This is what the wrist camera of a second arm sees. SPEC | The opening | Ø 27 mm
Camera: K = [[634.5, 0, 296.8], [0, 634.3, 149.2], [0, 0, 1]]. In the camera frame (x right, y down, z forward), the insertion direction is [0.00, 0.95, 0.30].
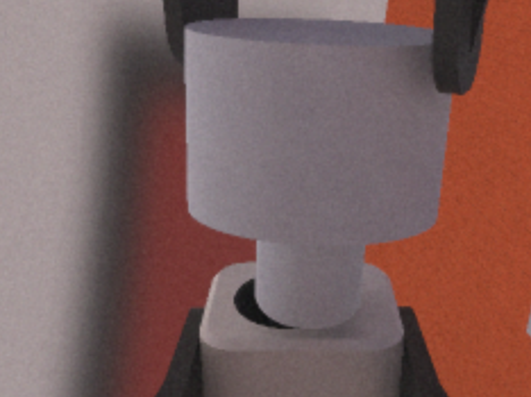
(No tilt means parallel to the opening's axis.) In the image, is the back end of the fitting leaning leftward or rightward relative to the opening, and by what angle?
Rightward, 2°
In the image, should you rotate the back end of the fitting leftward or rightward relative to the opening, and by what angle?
Leftward, 2°
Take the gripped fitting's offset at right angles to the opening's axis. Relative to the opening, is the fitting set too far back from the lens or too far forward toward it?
Too far forward toward the lens, 6.5 mm.
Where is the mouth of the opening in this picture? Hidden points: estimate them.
(289, 297)
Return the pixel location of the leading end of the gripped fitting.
(307, 299)
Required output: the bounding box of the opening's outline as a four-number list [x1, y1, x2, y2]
[236, 272, 341, 327]
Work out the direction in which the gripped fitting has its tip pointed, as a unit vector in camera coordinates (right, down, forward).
[-0.04, 0.95, 0.32]
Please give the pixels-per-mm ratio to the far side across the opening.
2.0
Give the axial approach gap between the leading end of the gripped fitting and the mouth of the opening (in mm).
3.3 mm
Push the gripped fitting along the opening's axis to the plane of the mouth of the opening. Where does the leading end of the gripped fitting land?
(307, 311)
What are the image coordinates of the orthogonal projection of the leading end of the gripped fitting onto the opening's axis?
(289, 286)
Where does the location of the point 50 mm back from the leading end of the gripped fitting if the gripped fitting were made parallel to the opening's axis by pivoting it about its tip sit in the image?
(308, 101)
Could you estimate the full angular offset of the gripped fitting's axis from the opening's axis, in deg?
3°
